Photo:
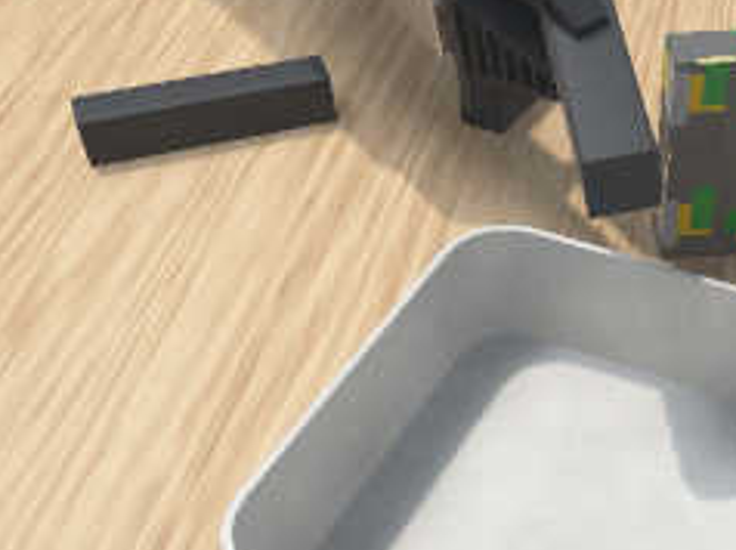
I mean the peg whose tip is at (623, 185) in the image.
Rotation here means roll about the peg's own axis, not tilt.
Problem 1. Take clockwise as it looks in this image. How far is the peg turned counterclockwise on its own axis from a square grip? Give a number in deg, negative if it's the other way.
1
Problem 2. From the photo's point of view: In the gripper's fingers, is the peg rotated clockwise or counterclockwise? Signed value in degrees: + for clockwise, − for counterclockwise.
-1
